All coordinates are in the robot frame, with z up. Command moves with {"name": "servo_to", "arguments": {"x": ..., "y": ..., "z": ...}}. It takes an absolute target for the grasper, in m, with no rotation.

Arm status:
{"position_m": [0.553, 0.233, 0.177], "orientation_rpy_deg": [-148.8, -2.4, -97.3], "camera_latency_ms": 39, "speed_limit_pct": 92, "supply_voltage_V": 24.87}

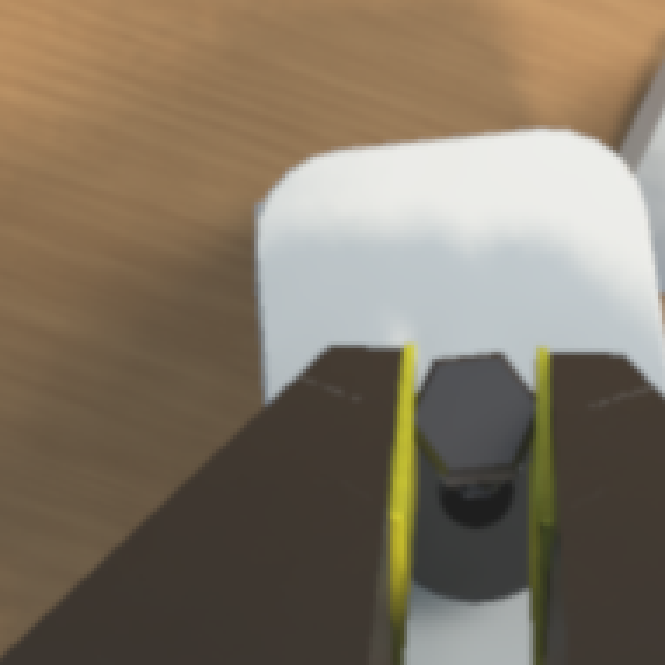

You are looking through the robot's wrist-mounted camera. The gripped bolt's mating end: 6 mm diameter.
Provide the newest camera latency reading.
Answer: 39 ms
